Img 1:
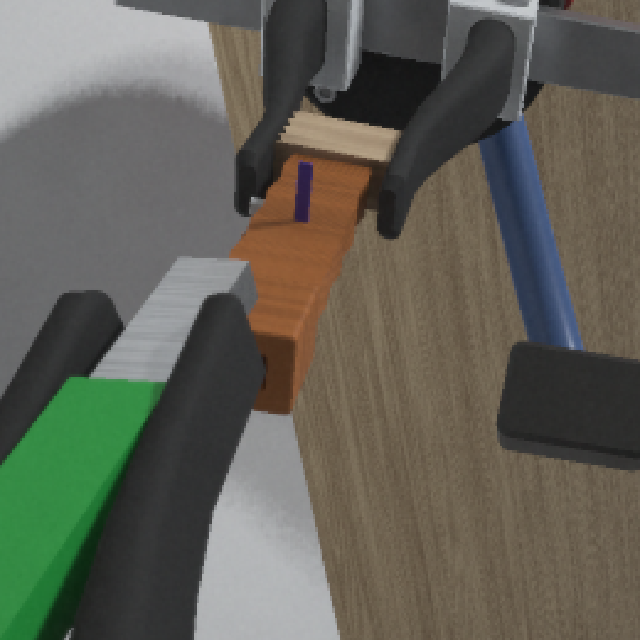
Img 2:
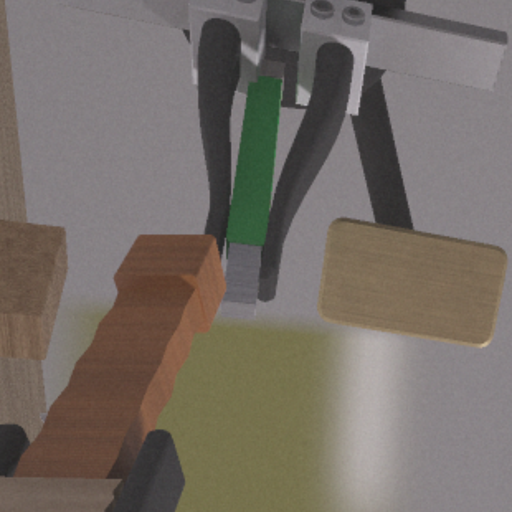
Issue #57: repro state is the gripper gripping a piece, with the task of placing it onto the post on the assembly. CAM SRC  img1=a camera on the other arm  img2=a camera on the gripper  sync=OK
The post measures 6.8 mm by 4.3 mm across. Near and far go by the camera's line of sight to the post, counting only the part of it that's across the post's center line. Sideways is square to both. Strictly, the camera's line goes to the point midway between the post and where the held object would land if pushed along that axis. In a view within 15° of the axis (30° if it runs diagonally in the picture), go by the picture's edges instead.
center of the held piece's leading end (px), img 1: [233, 369]
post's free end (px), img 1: [219, 277]
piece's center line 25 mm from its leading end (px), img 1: [283, 271]
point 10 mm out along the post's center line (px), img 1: [257, 222]
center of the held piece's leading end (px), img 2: [183, 262]
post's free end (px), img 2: [238, 310]
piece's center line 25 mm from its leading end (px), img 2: [140, 348]
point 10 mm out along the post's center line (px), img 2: [234, 344]
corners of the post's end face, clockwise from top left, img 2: [221, 300], [255, 304], [255, 320], [221, 316]
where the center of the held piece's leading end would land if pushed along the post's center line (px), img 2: [192, 216]
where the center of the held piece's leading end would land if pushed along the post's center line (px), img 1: [187, 444]
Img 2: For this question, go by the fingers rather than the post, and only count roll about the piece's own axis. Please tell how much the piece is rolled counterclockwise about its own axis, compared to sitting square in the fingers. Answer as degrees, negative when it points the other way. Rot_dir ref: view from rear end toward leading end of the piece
1
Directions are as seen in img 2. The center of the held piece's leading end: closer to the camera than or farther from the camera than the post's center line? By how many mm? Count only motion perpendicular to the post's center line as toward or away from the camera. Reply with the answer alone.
21.0 mm closer
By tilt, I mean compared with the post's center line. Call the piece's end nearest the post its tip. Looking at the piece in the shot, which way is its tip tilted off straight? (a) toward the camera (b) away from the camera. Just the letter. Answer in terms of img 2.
b
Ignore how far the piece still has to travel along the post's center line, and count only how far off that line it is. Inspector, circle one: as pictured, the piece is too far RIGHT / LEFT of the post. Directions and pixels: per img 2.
Left
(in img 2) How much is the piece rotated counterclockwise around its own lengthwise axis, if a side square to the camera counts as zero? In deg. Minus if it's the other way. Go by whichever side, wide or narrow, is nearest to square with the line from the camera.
35
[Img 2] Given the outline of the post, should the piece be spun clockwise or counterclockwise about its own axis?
clockwise
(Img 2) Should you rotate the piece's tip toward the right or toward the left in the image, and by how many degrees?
Toward the left, 9°
